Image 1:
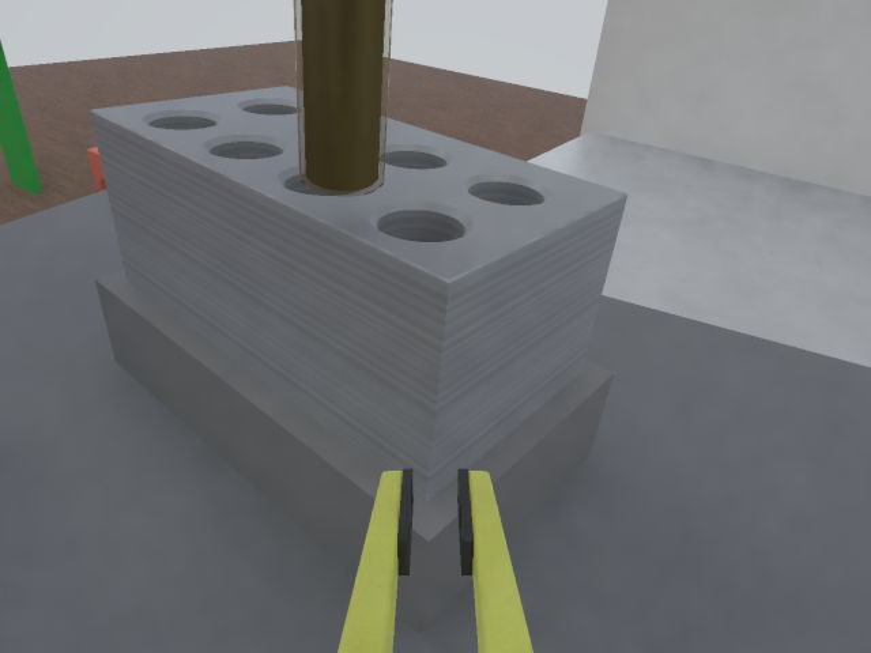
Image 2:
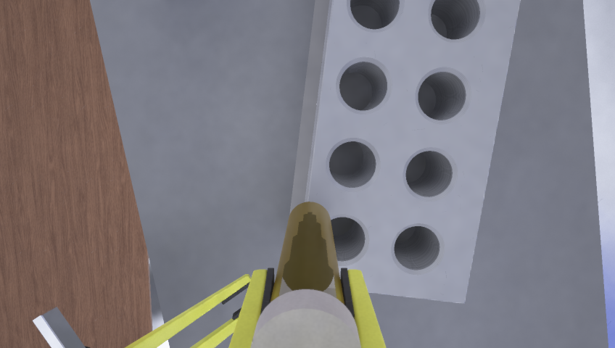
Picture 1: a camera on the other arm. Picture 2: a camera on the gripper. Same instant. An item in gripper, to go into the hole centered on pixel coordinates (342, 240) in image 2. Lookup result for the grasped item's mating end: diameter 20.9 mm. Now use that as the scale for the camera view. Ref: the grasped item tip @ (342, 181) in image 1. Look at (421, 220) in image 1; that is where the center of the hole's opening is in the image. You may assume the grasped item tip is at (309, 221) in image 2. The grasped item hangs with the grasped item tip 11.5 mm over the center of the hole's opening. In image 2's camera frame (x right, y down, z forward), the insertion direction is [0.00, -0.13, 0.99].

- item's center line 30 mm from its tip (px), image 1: (343, 52)
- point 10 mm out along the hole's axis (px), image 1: (424, 184)
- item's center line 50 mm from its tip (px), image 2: (308, 258)
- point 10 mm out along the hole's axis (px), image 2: (344, 246)
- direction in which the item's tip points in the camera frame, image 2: [0.01, -0.16, 0.99]
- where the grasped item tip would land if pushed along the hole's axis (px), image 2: (309, 216)
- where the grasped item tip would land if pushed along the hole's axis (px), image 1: (342, 224)
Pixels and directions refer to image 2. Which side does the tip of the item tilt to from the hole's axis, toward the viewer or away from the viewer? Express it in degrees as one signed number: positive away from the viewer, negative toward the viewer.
-1.2
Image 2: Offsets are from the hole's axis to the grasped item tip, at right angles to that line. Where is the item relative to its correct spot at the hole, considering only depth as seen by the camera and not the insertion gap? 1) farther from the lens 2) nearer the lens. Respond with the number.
2
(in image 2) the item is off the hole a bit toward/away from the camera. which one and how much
toward, 15.8 mm
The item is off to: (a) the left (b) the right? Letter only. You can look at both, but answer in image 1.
a
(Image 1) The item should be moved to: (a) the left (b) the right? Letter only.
b
